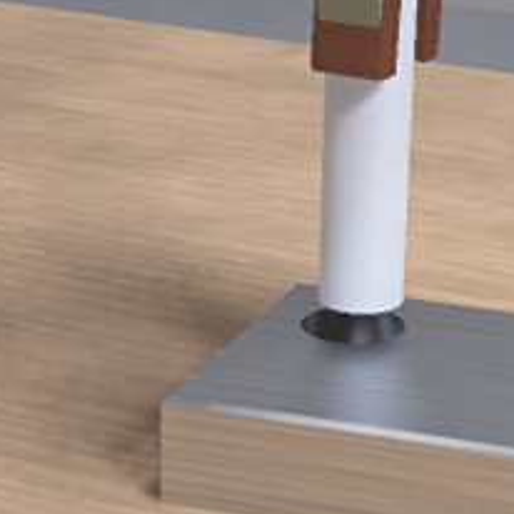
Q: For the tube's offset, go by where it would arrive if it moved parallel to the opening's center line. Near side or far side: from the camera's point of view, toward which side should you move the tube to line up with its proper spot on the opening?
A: Near side

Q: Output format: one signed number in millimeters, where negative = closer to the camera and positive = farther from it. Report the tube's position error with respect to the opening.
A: 2.5

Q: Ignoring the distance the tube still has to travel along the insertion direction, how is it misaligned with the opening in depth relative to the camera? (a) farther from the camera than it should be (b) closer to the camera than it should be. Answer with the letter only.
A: a

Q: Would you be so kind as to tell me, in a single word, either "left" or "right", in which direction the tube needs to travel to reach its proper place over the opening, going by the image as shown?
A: left

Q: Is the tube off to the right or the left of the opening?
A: It's off to the right.
